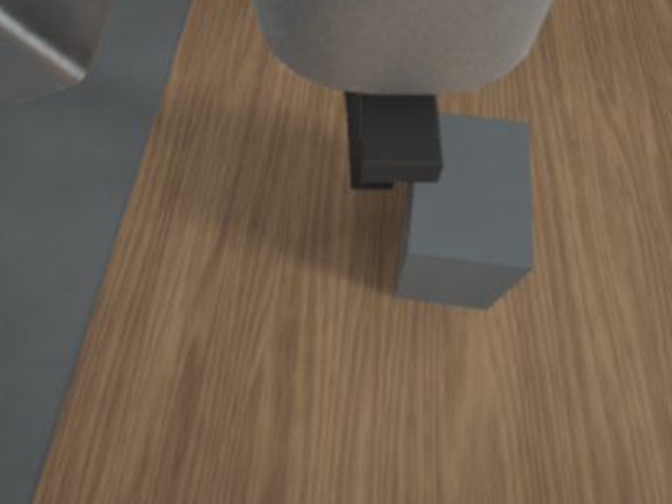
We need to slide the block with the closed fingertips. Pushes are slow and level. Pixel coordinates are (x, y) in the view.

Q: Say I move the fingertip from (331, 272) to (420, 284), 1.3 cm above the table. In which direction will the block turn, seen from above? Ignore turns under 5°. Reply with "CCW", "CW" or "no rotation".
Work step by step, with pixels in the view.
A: In the view, it goes mostly right.
The center of mass is at (456, 216). Projected to the push's height, it's at (449, 231).
The push's line passes below the center of mass.
Pushing right, below the center of mass, turns it counterclockwise.
Answer: CCW
